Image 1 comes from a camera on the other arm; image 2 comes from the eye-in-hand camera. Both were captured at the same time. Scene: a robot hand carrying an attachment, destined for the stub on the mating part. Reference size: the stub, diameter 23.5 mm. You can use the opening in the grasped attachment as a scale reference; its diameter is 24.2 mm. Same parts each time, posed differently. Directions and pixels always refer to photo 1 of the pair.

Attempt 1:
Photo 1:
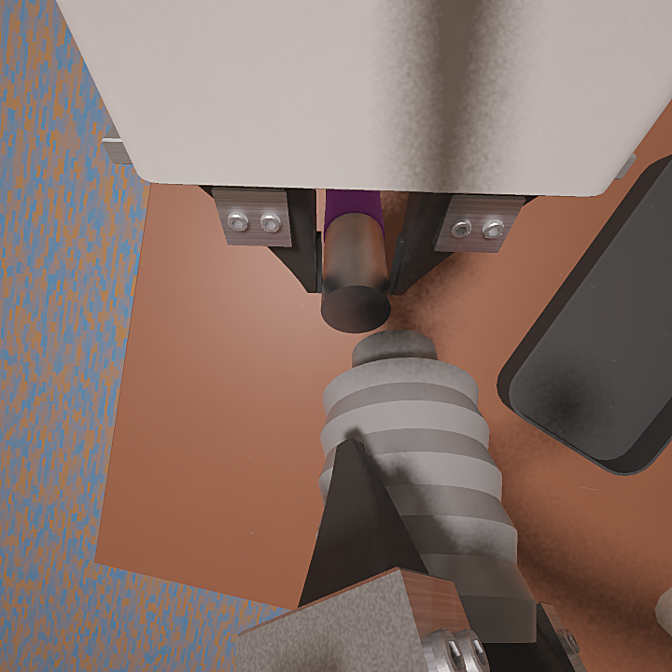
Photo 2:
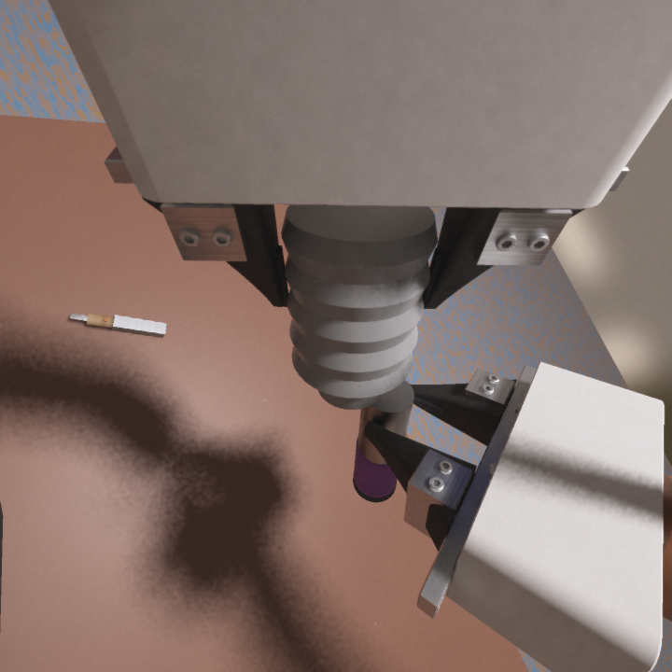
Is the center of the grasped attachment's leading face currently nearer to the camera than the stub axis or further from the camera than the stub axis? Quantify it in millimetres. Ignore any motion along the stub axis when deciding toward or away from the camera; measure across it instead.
Further, 14 mm
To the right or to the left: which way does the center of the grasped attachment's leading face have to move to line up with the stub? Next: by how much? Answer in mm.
Left, 12 mm
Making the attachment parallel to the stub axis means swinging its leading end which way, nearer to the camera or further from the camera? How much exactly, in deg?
0°
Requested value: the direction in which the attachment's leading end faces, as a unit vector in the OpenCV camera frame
[0.02, -0.78, 0.63]

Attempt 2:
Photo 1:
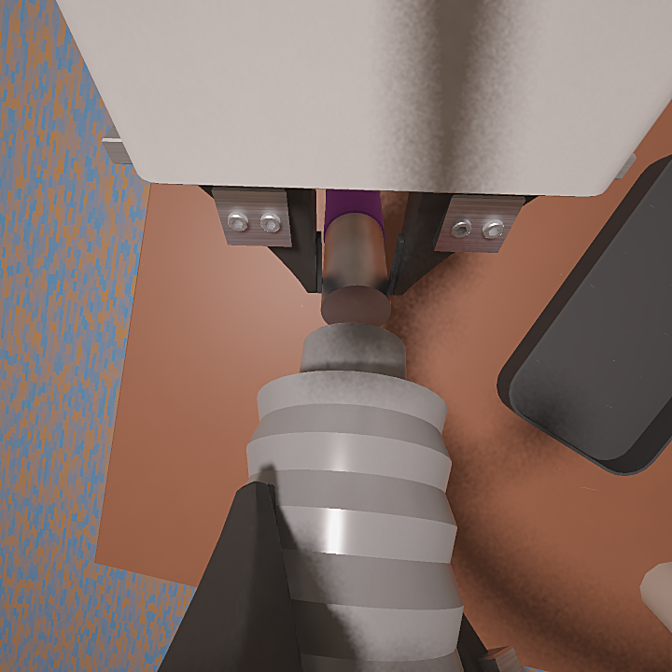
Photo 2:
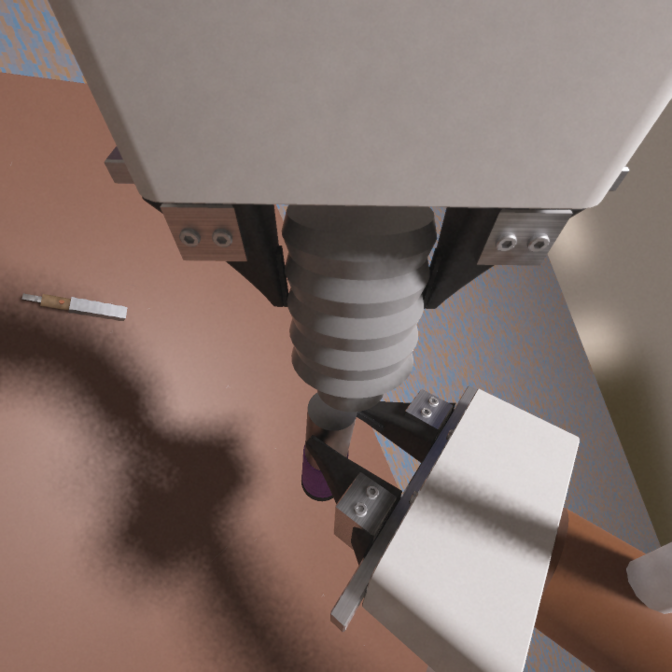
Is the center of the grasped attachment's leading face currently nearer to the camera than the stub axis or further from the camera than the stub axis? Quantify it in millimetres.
Nearer, 6 mm
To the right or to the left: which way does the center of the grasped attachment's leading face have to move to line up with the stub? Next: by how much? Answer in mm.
Right, 1 mm
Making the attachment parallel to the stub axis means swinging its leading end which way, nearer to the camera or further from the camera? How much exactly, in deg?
Further, 8°
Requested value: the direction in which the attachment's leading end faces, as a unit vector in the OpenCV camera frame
[0.08, -0.86, 0.51]

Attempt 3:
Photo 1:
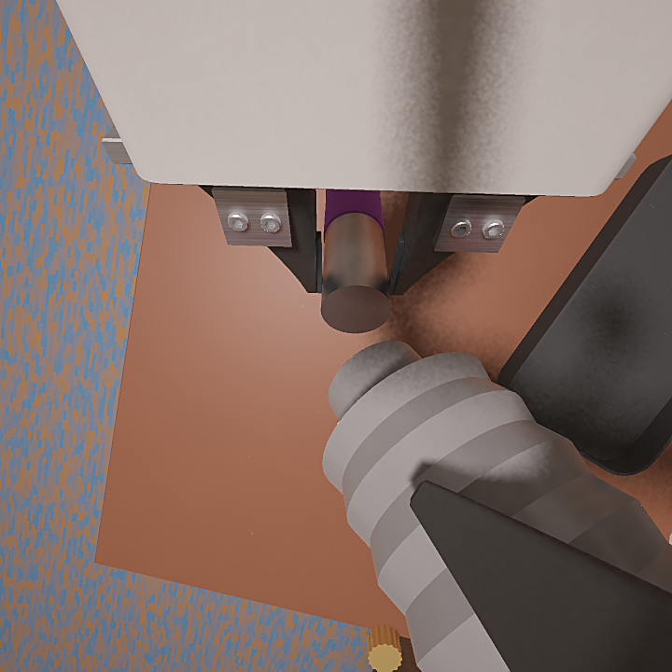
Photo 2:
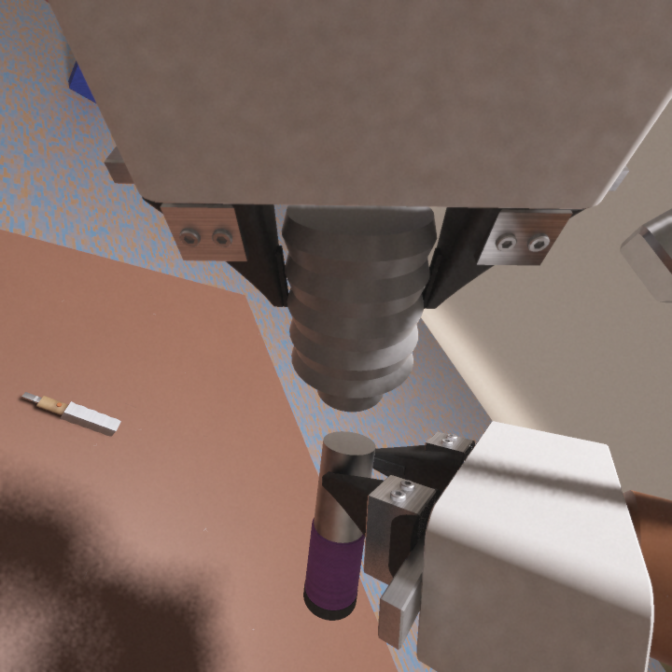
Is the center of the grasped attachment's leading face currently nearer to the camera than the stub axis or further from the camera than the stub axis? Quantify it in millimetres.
Further, 1 mm
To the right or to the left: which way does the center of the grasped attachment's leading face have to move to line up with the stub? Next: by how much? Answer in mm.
Left, 4 mm
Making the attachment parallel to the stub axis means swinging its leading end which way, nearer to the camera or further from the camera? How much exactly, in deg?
Nearer, 9°
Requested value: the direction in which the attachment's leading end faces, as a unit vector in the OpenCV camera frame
[-0.43, -0.58, 0.69]
